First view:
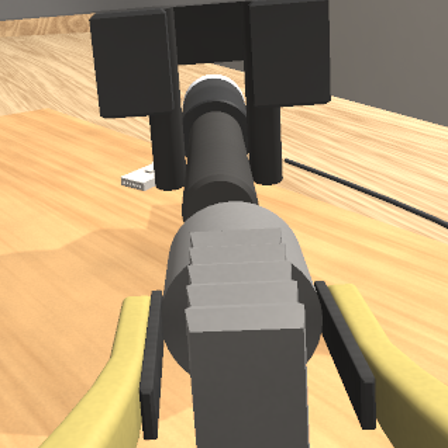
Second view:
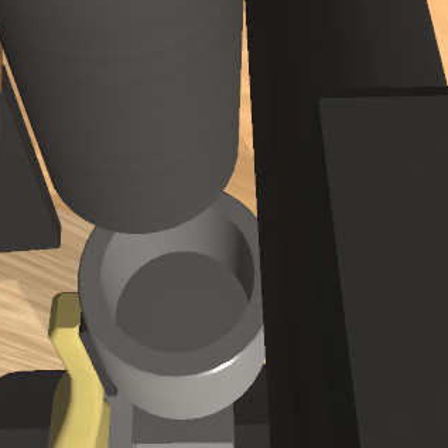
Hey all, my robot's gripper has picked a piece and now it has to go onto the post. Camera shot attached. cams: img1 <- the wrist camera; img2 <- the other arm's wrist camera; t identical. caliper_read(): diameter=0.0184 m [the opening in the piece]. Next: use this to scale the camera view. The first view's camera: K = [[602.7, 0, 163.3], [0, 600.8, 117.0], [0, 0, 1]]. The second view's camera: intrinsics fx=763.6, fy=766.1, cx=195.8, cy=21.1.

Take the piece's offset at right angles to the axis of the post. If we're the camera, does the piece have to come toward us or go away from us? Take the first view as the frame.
away from us

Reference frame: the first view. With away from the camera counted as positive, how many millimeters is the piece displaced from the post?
-1.0 mm

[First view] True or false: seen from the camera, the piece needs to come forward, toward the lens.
False

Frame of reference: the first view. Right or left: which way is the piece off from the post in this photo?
It's off to the right.

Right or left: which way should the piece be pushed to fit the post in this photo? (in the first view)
It should be pushed to the left.
